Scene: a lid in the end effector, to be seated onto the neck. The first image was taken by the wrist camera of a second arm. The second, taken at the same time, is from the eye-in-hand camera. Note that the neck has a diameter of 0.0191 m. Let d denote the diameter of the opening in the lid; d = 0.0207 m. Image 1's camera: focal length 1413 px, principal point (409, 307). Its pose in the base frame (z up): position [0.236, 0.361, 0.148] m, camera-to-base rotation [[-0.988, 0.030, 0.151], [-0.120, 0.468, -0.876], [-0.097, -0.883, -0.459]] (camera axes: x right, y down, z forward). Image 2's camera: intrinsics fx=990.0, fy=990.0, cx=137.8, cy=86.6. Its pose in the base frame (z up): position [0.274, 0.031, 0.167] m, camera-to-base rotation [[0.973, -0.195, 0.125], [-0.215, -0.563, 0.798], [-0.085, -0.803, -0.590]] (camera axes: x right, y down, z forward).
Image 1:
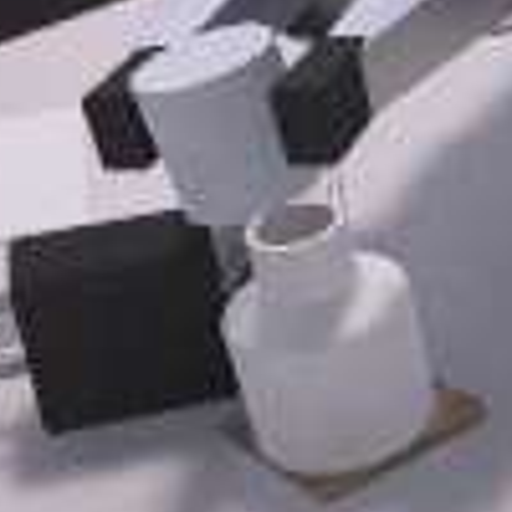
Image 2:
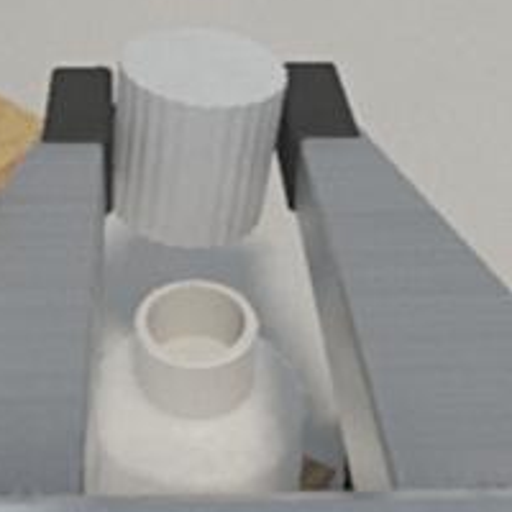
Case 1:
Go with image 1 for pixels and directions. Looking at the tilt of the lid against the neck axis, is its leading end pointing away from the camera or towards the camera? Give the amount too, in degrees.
2 deg towards

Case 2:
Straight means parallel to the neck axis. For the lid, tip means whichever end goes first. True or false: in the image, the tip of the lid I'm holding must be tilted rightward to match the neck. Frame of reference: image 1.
False

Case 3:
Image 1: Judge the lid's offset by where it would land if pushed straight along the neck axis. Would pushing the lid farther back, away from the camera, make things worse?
No

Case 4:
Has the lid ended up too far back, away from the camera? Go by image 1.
No

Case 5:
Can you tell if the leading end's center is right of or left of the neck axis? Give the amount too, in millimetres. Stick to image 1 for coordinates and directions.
5.1 mm left

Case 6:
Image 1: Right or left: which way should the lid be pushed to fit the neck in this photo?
It should be pushed to the right.

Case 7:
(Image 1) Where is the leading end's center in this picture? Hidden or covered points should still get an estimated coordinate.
(254, 188)

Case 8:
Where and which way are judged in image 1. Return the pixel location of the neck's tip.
(294, 223)

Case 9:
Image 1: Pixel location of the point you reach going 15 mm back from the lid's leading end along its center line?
(222, 109)

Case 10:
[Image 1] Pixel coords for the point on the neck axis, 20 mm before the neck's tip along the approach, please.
(267, 124)

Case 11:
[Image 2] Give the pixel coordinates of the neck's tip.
(195, 320)

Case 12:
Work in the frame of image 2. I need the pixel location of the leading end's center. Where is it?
(185, 199)

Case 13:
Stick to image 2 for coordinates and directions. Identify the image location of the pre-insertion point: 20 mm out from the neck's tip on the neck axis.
(196, 218)

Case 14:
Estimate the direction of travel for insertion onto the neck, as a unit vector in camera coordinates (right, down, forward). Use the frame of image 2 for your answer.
[0.02, 0.86, 0.51]

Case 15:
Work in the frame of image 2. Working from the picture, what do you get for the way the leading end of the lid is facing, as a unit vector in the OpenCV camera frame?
[-0.08, 0.87, 0.49]

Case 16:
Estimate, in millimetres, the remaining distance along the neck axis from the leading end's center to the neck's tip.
14.1 mm

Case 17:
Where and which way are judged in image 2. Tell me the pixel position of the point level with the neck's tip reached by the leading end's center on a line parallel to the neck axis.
(185, 267)

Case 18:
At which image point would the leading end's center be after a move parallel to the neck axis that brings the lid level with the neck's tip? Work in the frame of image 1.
(273, 259)

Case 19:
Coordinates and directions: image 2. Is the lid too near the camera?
No

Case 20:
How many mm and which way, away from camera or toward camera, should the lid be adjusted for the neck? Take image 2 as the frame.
12.2 mm toward the camera.
